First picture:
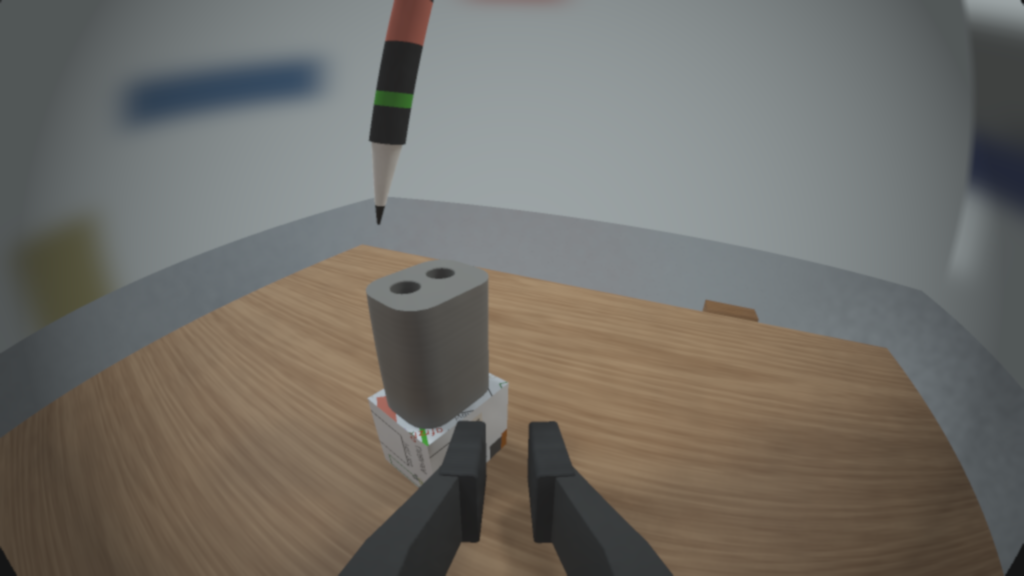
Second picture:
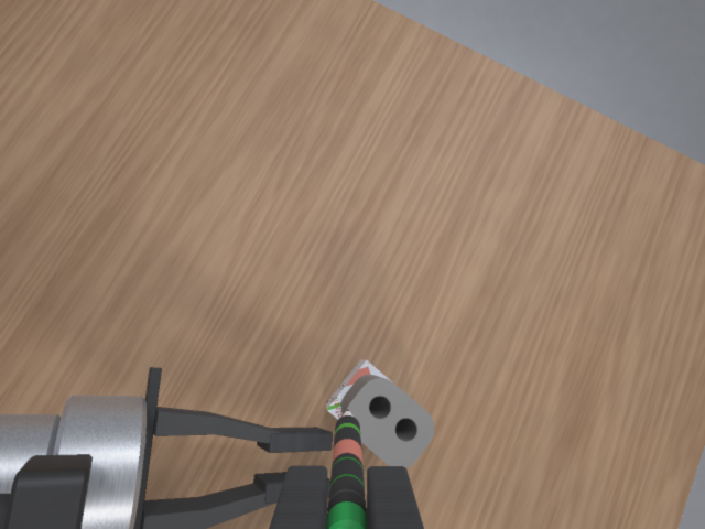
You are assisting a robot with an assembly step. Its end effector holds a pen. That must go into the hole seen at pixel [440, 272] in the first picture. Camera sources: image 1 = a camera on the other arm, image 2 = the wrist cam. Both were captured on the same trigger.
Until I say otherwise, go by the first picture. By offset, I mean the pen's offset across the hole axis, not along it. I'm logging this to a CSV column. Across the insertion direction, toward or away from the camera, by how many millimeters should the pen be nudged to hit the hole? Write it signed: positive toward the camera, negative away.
-29.5
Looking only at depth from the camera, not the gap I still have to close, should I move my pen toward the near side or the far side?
Toward the far side.
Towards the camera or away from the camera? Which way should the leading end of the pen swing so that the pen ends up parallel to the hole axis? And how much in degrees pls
6° towards
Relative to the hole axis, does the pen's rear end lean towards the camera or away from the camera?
Towards
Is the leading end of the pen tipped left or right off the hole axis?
Left
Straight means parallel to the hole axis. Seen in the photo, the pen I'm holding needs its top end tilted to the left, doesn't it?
Yes
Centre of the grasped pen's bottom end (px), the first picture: (378, 224)
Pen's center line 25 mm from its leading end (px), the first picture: (387, 141)
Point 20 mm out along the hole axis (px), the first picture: (438, 225)
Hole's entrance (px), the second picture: (406, 429)
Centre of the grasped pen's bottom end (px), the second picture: (347, 410)
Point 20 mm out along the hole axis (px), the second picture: (413, 435)
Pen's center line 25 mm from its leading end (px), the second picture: (347, 427)
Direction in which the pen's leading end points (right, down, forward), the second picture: [-0.01, 0.02, 1.00]
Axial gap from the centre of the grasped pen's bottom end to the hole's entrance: 29.5 mm
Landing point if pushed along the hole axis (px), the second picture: (344, 404)
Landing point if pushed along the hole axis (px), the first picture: (388, 311)
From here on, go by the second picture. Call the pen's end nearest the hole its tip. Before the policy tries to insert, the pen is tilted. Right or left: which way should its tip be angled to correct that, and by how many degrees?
Left, 3 degrees
